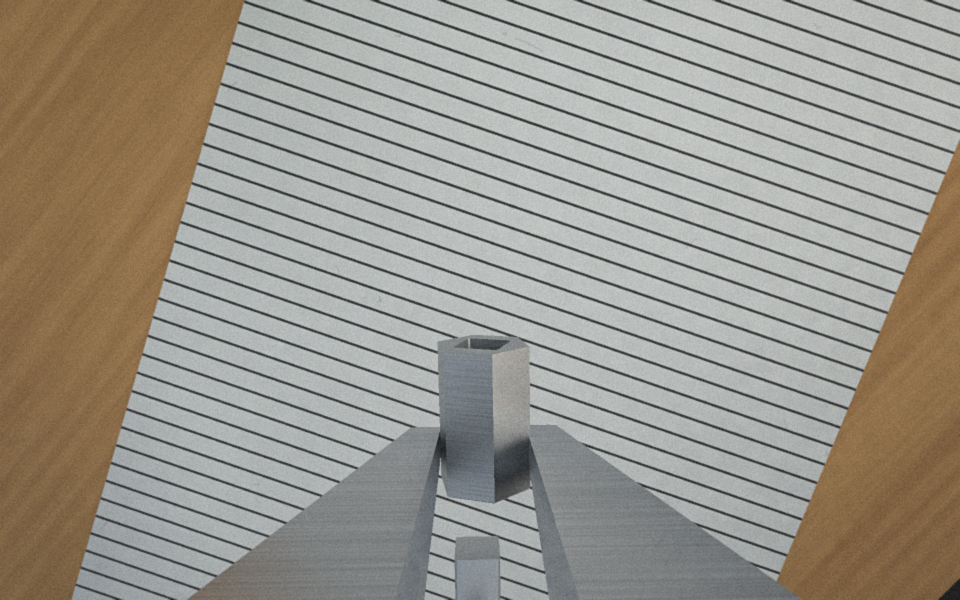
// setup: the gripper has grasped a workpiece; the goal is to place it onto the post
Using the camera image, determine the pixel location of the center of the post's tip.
[477, 547]

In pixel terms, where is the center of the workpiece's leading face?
[484, 483]

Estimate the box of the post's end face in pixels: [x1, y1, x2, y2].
[454, 536, 500, 560]

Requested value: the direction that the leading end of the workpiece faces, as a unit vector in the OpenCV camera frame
[0.02, 0.99, 0.14]

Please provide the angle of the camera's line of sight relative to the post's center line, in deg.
61°

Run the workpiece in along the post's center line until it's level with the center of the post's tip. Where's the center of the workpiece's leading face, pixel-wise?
[485, 536]

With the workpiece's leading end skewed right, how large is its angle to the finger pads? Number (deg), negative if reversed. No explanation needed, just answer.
0

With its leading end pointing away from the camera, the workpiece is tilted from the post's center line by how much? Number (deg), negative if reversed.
0

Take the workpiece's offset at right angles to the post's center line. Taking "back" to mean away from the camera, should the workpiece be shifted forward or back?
forward

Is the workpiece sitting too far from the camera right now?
Yes

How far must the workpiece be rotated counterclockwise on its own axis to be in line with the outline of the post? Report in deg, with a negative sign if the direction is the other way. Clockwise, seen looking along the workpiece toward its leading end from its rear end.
+19

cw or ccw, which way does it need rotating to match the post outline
ccw

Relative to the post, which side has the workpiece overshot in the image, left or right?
Right

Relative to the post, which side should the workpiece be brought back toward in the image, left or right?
Left

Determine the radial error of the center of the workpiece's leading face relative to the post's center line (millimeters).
5.0 mm
